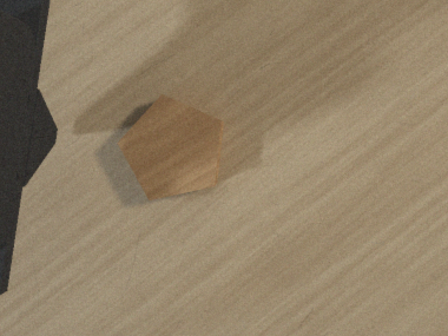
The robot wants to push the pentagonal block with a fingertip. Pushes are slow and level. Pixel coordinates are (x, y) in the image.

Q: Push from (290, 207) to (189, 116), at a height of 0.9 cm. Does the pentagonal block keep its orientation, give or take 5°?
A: No
